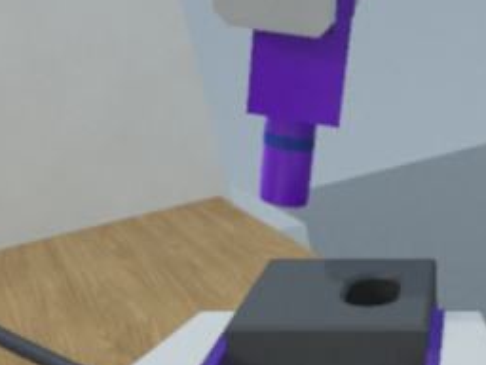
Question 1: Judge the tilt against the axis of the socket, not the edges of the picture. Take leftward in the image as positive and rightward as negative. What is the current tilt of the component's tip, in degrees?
11°

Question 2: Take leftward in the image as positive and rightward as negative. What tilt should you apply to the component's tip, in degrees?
-11°

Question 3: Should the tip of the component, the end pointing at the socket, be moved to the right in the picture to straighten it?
Yes

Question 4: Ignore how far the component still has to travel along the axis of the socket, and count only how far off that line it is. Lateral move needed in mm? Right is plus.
12.6 mm

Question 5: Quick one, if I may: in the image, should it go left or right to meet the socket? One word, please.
right

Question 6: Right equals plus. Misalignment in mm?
-12.6 mm

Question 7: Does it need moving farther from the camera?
No.
